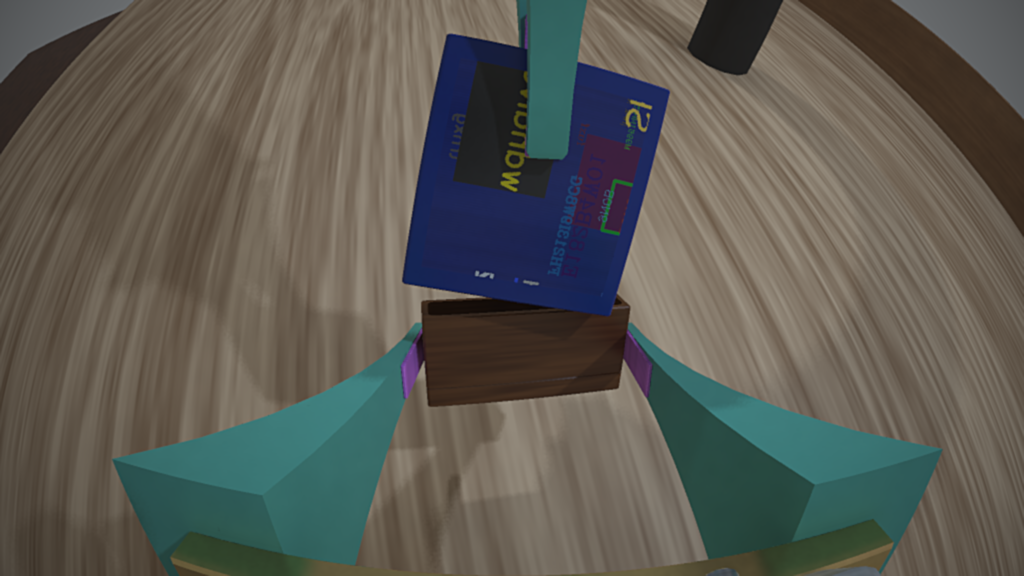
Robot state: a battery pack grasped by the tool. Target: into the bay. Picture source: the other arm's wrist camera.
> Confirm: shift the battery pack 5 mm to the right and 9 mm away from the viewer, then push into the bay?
Not yet. Tilt the battery pack's rear end 11 degrees to the left, pivoting on its leading end. Roll it 5 degrees anticlockwise, as seen from its rear end. Then make that move, and guide it straight in.
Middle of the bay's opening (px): [526, 303]
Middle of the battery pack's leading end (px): [508, 295]
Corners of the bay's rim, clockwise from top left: [427, 302], [611, 292], [624, 304], [427, 315]
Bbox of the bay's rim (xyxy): [427, 292, 624, 315]
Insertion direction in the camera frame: [-0.02, 0.93, 0.36]
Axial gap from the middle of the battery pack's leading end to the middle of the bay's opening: 6 mm
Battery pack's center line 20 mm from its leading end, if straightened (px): [510, 215]
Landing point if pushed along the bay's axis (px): [508, 317]
